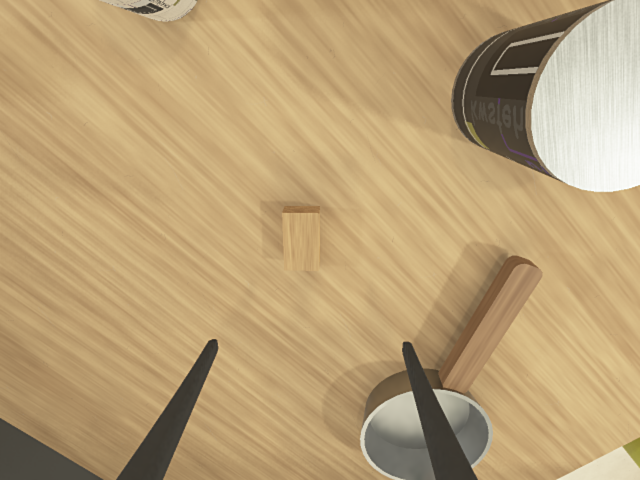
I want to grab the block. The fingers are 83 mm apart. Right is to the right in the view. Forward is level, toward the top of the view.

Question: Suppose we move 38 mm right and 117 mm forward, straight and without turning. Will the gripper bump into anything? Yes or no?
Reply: No
